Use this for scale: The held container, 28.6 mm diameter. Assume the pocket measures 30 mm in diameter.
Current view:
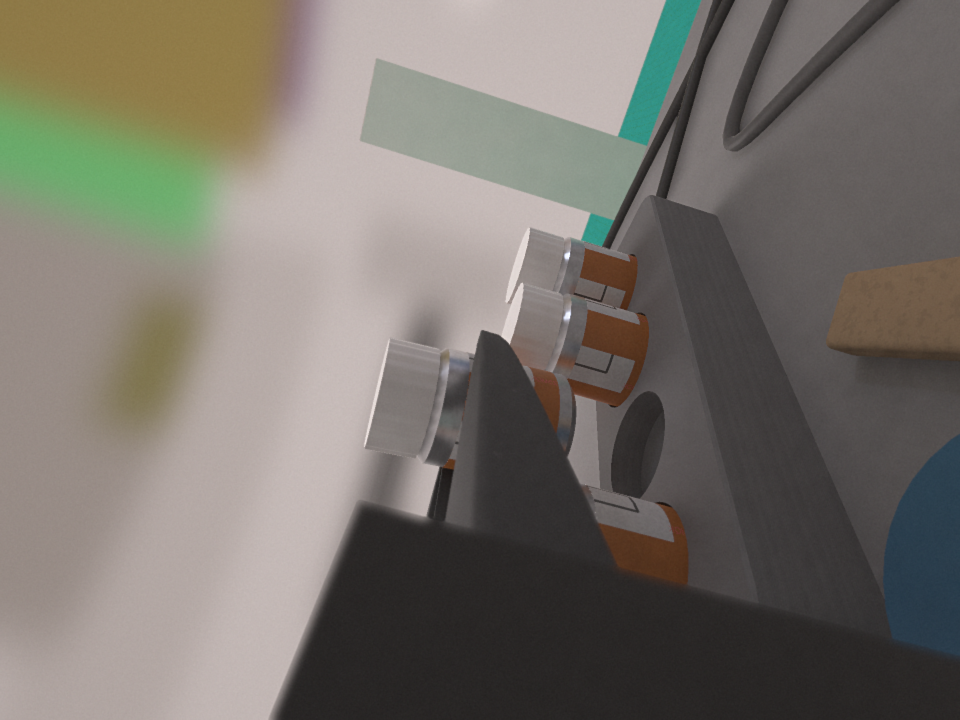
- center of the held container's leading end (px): x=555, y=430
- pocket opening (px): x=635, y=447
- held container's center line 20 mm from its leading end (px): x=480, y=414
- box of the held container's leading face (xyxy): [537, 383, 576, 478]
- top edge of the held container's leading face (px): x=565, y=383
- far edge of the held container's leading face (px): x=540, y=426
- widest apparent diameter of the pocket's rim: 117 px
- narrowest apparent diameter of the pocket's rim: 48 px
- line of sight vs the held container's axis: 69°
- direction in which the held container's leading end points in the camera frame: [0.95, 0.22, 0.20]
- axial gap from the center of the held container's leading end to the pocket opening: 21.2 mm
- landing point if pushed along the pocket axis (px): x=633, y=451
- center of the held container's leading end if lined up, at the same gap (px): x=557, y=425
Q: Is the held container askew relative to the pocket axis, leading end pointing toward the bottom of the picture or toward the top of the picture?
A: up
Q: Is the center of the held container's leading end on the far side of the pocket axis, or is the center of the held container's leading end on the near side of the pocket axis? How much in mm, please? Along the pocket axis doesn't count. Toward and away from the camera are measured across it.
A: far side, 0.8 mm
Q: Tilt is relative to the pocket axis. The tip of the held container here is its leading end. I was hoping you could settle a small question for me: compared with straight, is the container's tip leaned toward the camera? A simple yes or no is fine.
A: No
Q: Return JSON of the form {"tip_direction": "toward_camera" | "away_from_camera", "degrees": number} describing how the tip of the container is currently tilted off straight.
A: {"tip_direction": "away_from_camera", "degrees": 6}
